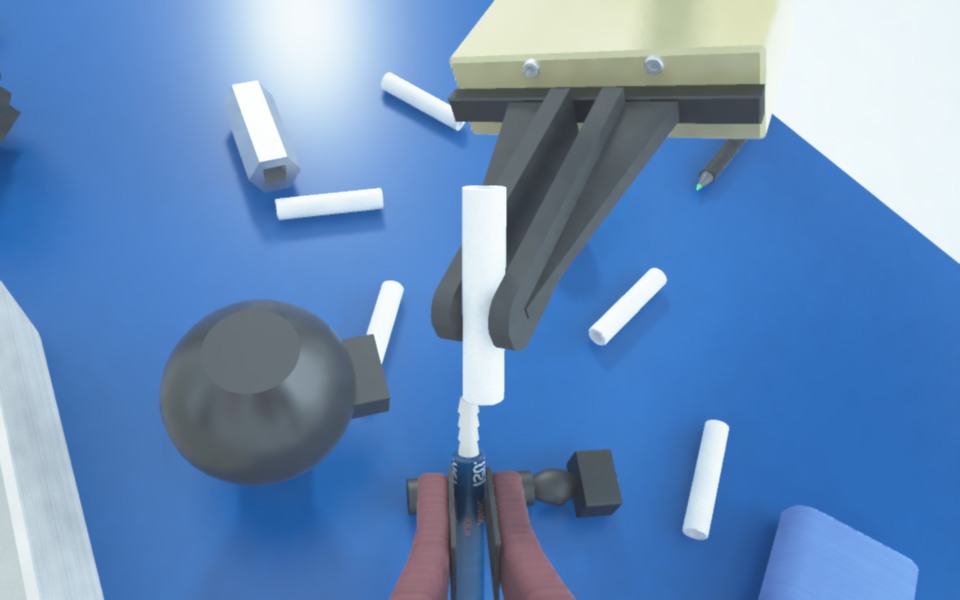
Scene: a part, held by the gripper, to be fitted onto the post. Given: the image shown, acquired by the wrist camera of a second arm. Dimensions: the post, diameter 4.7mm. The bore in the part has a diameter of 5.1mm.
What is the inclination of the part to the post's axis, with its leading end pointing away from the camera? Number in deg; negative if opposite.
0

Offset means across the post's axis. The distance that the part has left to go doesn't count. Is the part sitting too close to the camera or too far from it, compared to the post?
Too close

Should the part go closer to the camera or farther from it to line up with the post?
Farther
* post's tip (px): x=468, y=398
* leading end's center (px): x=483, y=398
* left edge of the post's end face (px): x=460, y=398
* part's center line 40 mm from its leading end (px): x=484, y=215
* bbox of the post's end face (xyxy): [460, 395, 476, 401]
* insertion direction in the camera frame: [0.00, 0.97, 0.25]
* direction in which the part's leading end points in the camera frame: [0.00, 0.97, 0.25]
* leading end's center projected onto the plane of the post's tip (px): x=483, y=402
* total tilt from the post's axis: 0°
